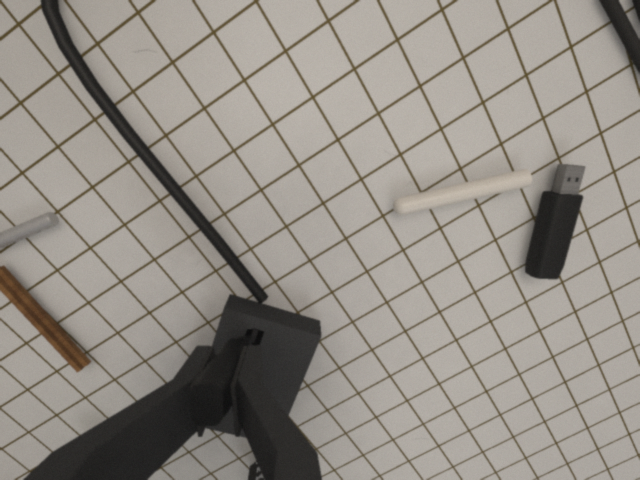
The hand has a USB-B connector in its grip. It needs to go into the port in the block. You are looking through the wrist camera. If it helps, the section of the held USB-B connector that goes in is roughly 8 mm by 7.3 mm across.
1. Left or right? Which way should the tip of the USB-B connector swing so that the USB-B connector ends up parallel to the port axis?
left
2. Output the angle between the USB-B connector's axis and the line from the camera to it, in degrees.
23°
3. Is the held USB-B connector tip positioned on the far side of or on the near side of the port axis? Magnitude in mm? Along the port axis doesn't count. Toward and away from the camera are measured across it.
far side, 3.5 mm
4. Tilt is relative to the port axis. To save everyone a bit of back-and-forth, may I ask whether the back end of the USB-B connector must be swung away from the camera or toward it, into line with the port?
Away
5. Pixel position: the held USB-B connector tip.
x=244, y=344
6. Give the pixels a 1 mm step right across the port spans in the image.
2.3
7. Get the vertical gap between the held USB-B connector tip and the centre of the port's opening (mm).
2.2 mm
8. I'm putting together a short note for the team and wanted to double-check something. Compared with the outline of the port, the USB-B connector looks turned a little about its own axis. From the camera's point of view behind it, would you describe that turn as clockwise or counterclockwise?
Counterclockwise
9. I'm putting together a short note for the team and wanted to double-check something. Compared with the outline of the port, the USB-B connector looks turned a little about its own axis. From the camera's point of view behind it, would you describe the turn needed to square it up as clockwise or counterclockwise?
Clockwise
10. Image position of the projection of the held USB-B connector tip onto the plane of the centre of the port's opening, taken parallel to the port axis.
x=244, y=342
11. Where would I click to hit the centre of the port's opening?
x=253, y=336
